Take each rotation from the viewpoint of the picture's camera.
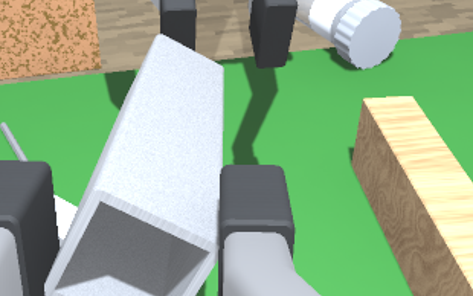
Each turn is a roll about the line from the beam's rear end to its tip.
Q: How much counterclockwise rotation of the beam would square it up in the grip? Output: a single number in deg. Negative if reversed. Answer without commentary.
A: 28
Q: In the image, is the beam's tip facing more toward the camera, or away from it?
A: Away
